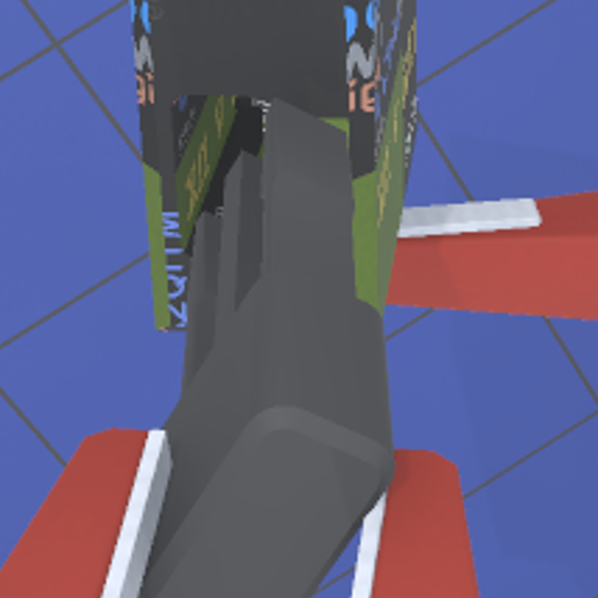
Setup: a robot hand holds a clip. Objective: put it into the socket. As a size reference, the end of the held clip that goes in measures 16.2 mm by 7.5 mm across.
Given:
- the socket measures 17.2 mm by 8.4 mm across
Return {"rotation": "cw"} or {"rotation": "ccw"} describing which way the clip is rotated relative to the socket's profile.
{"rotation": "cw"}
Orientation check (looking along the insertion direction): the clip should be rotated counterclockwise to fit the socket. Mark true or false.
True
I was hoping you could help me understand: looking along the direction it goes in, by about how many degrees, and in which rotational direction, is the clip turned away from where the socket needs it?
31° clockwise
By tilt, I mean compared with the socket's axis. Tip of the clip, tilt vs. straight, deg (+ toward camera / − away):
-3°
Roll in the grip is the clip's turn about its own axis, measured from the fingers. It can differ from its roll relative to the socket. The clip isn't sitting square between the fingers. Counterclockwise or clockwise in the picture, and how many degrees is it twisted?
Clockwise, 31°
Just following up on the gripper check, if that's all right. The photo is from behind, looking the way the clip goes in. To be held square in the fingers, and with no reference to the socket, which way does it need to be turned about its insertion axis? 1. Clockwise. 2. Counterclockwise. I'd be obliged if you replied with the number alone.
2
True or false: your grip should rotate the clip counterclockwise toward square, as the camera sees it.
True
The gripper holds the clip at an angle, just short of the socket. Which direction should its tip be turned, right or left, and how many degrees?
Right, 8 degrees
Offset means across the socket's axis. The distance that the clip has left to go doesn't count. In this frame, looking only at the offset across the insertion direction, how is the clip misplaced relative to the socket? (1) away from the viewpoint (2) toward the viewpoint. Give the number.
2
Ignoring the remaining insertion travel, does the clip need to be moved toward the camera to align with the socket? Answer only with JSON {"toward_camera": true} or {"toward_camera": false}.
{"toward_camera": false}
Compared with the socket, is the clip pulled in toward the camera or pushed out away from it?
Pulled in
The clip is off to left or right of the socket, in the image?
Right
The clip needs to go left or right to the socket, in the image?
Left
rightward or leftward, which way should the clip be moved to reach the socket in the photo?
leftward
